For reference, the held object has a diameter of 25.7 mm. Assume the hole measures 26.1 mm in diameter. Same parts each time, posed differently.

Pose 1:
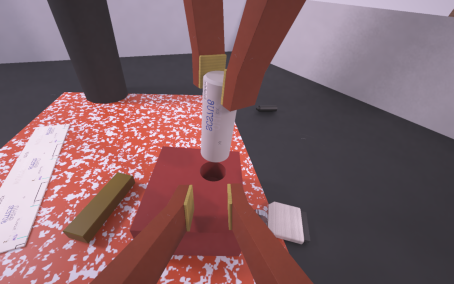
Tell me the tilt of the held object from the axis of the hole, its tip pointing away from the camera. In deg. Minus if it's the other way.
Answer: 0

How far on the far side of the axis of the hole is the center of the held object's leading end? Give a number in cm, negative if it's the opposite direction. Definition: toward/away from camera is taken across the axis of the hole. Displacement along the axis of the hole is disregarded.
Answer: 0.0

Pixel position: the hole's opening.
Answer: (213, 170)

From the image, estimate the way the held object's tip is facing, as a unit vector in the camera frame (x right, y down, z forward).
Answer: [-0.12, 0.77, 0.62]

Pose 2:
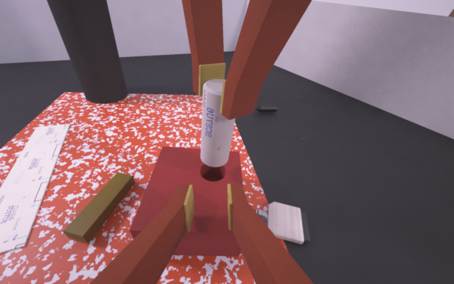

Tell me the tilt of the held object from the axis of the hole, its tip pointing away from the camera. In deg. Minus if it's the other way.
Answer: 0

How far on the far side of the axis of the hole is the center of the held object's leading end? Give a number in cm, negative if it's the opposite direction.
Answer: 0.0

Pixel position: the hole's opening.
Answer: (213, 170)

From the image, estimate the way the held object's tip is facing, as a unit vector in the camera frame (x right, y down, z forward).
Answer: [-0.12, 0.77, 0.63]

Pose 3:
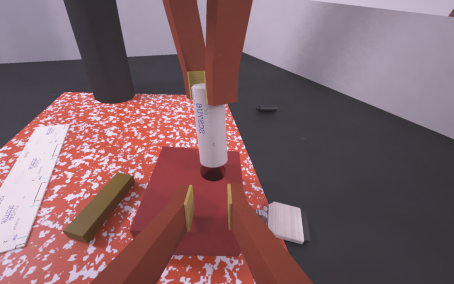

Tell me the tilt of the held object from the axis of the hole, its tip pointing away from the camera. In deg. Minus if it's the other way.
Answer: -16

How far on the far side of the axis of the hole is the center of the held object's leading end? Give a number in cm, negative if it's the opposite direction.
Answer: 0.0

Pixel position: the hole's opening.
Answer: (213, 170)

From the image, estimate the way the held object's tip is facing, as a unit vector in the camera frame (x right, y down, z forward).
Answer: [0.04, 0.92, 0.40]

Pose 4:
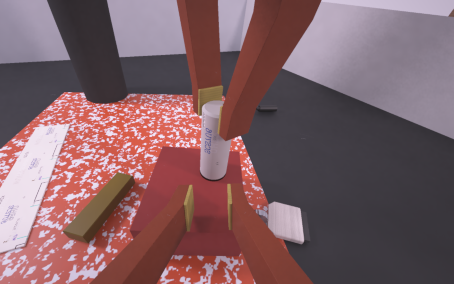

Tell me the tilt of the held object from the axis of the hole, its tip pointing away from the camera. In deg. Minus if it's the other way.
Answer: 0

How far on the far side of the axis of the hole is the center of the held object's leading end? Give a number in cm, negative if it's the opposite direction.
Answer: 0.0

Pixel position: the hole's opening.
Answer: (213, 170)

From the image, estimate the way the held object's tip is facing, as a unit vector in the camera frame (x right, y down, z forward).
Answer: [-0.12, 0.77, 0.63]

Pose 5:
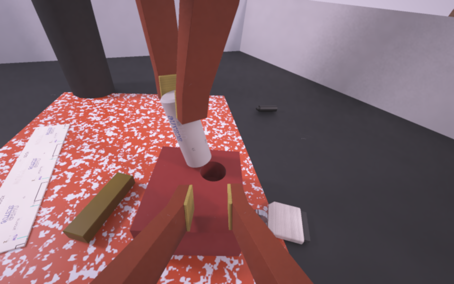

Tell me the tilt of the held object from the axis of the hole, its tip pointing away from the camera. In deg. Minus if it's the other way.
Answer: -4

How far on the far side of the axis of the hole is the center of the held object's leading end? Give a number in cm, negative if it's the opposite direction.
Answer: 1.0

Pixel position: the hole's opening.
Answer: (213, 170)

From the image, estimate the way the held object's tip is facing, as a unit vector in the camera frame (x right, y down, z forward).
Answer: [0.18, 0.80, 0.58]

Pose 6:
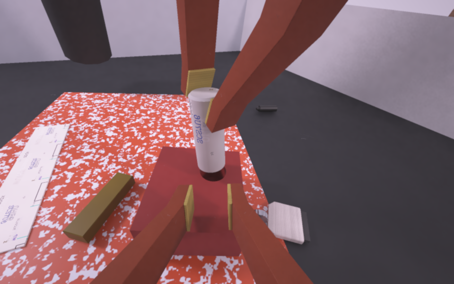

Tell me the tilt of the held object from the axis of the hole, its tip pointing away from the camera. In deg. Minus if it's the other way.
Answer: -4

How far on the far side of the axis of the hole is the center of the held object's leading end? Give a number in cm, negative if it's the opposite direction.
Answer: -0.1

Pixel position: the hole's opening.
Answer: (213, 170)

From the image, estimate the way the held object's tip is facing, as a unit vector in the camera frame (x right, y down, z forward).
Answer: [0.01, 0.82, 0.58]

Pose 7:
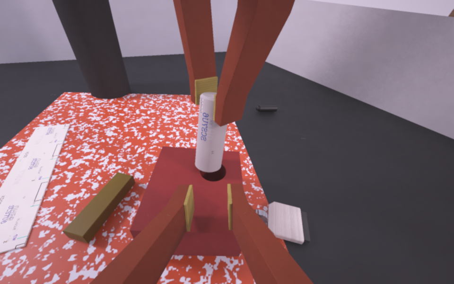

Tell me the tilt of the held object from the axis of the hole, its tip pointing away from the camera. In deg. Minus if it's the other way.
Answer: -12

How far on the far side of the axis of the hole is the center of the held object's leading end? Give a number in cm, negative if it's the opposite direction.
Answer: 0.4

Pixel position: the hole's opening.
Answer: (213, 170)

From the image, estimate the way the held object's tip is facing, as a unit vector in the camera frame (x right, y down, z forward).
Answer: [-0.14, 0.89, 0.44]

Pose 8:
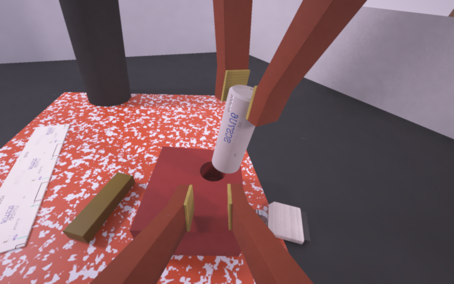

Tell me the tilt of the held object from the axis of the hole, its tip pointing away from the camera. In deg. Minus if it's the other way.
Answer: -2

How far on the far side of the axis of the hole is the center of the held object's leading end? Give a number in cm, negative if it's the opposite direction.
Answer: -0.5

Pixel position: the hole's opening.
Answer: (213, 170)

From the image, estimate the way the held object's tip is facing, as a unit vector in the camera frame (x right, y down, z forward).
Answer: [-0.22, 0.77, 0.59]
